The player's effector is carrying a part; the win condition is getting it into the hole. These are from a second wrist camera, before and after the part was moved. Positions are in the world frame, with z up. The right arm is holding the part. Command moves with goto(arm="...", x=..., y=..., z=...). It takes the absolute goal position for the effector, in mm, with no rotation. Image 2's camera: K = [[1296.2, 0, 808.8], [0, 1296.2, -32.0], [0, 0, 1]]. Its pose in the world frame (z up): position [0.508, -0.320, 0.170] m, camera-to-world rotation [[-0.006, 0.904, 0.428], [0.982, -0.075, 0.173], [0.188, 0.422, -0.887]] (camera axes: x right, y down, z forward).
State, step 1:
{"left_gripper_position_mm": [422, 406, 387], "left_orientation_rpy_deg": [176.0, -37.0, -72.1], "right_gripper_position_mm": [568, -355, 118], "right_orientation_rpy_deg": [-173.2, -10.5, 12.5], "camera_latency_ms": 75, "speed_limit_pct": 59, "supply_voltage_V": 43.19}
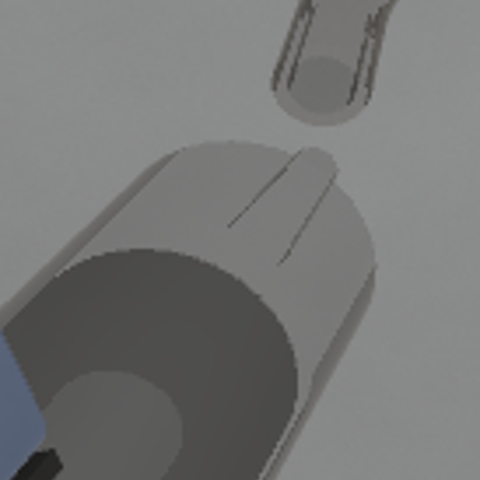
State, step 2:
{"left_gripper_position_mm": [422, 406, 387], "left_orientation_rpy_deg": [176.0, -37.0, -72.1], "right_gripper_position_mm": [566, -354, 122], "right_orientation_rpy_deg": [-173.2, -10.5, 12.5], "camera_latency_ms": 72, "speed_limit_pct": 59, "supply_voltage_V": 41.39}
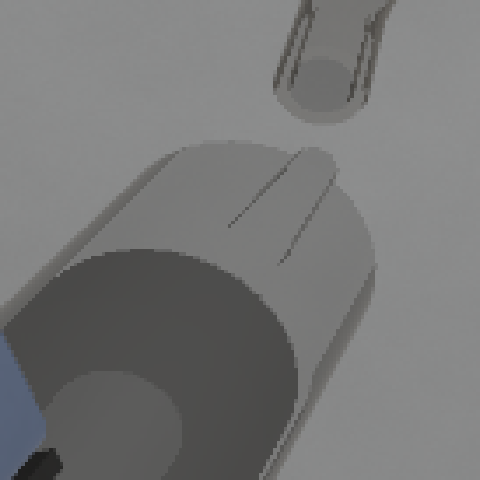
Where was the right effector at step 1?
[568, -355, 118]

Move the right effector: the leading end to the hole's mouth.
goto(arm="right", x=566, y=-355, z=107)

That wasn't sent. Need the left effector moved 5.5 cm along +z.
goto(arm="left", x=422, y=406, z=442)
